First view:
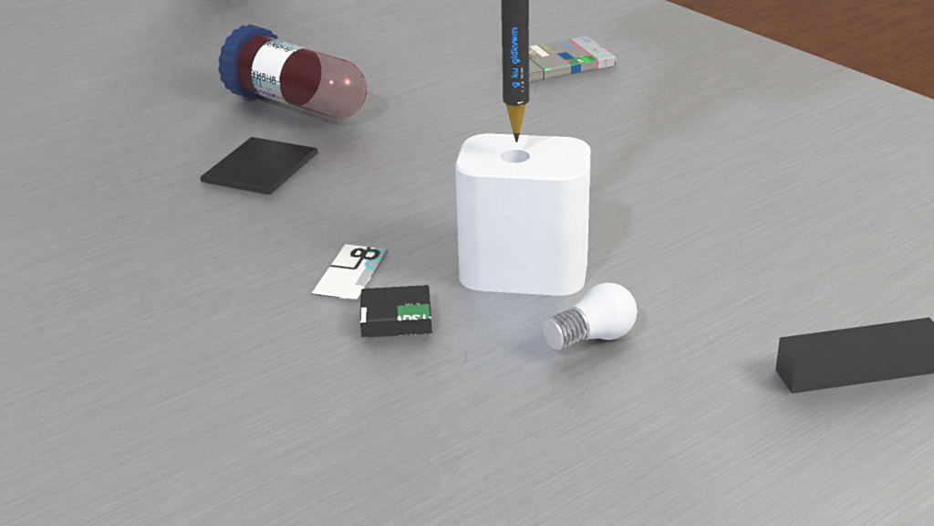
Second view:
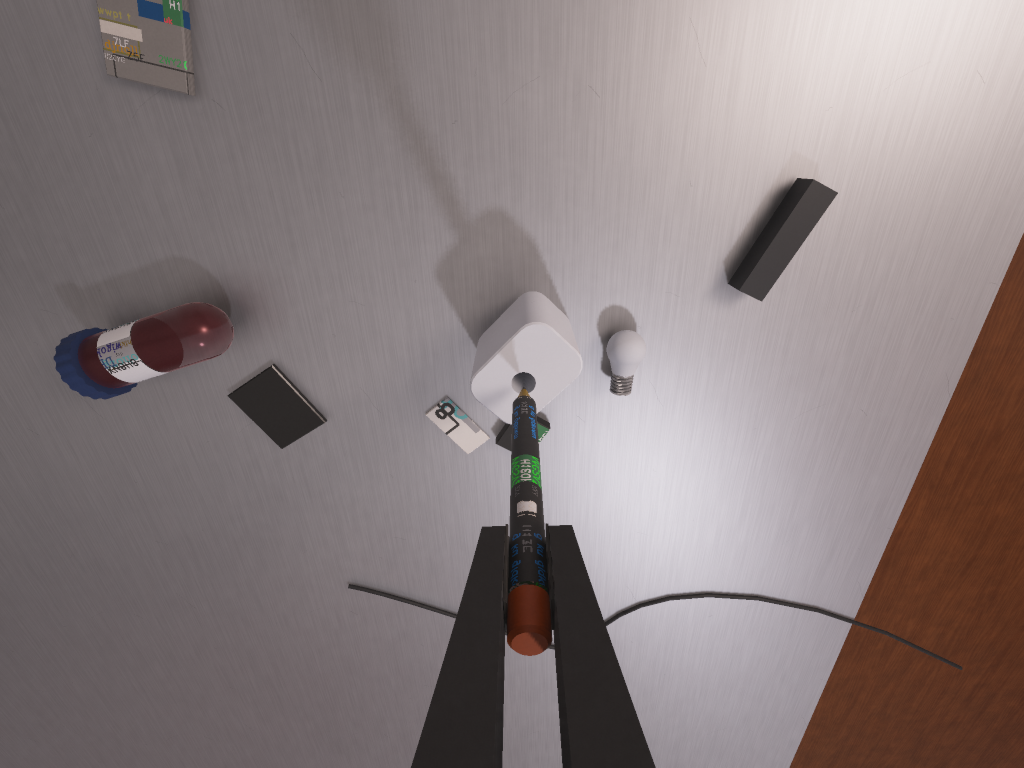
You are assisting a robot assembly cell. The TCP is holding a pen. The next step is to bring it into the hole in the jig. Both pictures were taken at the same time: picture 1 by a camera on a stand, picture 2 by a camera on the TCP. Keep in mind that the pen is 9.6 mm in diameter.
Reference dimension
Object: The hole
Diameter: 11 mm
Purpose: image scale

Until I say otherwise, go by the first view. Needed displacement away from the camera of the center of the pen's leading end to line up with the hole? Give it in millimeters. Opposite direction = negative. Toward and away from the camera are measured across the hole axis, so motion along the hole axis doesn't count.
-0.4

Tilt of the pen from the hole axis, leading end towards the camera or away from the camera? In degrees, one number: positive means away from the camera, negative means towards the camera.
0
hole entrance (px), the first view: x=515, y=156
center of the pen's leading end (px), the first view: x=516, y=141
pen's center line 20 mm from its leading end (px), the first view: x=516, y=91
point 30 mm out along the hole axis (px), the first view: x=514, y=80
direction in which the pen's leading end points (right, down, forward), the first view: [0.03, 0.86, 0.52]
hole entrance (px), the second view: x=523, y=383
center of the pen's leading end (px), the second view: x=523, y=387
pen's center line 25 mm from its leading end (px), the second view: x=524, y=416
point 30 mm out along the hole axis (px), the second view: x=524, y=417
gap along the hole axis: 5.7 mm
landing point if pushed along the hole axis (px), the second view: x=523, y=381
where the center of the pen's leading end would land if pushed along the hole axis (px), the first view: x=516, y=155
